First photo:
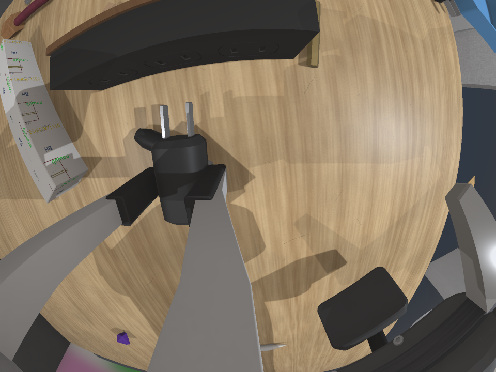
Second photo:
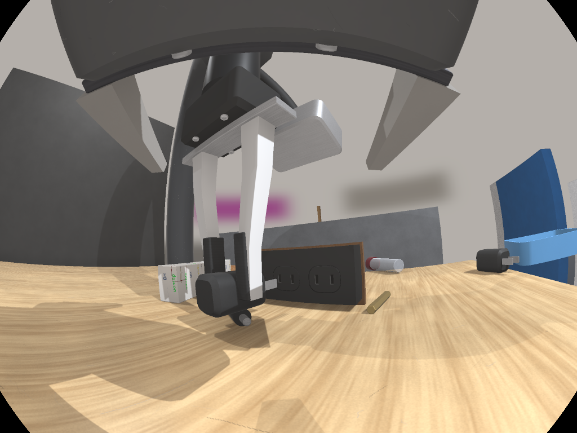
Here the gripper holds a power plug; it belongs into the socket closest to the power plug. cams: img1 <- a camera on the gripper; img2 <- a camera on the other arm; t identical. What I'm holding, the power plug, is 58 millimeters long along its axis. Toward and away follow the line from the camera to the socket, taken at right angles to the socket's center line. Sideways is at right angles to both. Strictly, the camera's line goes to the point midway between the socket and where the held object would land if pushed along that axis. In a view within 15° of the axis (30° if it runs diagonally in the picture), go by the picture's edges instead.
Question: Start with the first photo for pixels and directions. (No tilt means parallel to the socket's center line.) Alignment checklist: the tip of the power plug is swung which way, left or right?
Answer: right

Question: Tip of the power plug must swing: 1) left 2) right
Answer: 1

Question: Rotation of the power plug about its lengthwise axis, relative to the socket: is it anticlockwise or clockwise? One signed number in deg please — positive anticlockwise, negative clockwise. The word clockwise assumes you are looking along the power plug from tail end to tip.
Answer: 1

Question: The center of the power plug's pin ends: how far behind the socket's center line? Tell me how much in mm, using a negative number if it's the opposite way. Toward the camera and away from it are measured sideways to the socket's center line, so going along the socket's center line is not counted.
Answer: 0.0

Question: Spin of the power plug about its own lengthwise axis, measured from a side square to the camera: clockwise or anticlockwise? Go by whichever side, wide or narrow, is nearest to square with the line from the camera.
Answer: Anticlockwise
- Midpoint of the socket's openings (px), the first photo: [173, 60]
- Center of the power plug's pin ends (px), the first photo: [176, 103]
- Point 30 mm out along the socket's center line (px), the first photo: [178, 121]
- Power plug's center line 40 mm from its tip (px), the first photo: [184, 184]
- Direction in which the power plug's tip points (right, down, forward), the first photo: [-0.02, -0.93, -0.36]
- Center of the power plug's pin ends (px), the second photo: [269, 282]
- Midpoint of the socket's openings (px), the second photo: [285, 278]
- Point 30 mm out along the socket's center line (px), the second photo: [262, 284]
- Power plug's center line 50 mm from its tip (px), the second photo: [215, 294]
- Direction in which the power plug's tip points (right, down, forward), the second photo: [0.58, 0.09, 0.81]
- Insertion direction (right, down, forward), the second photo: [0.54, 0.10, 0.83]
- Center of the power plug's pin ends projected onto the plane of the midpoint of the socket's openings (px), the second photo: [285, 278]
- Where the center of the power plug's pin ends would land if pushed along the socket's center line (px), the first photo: [173, 60]
